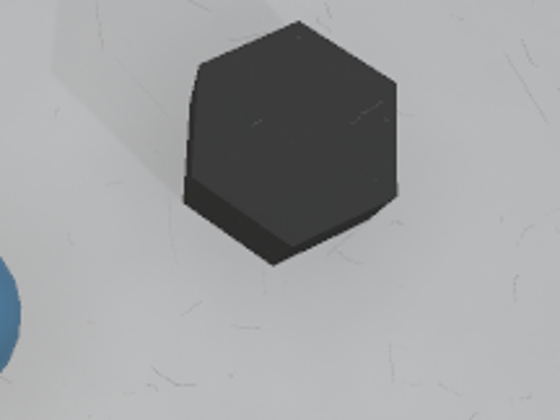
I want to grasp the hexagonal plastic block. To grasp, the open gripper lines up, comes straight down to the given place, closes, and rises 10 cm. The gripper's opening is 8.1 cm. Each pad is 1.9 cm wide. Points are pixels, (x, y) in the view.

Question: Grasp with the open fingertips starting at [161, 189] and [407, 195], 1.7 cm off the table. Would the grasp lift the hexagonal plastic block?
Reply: Yes.
